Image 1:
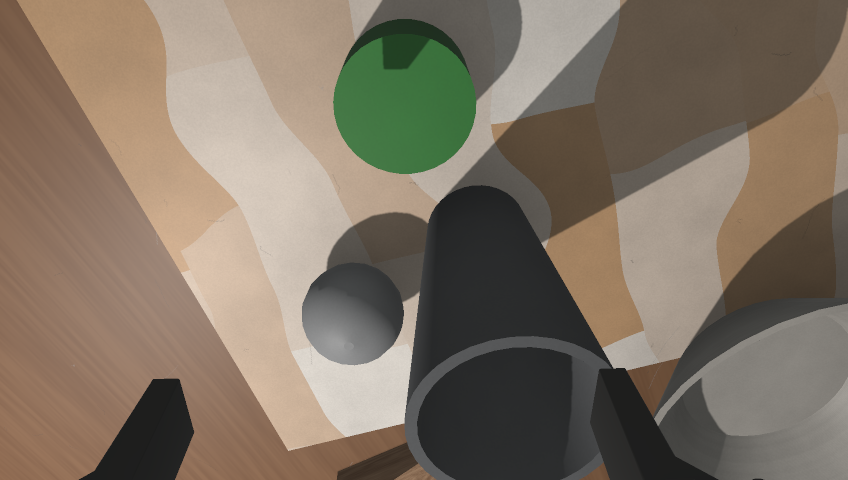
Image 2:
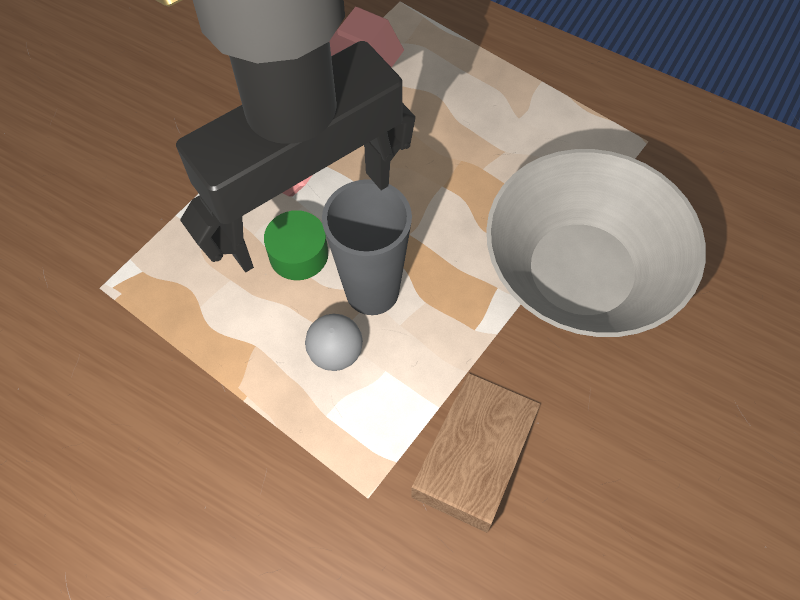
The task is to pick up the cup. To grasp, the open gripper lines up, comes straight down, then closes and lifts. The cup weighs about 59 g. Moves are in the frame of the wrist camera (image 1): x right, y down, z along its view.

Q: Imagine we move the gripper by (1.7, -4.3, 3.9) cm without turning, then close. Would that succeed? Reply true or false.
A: false

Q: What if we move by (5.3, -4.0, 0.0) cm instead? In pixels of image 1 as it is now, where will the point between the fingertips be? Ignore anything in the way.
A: (602, 242)

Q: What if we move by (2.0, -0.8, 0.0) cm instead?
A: (469, 368)

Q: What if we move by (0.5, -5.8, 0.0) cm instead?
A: (410, 170)
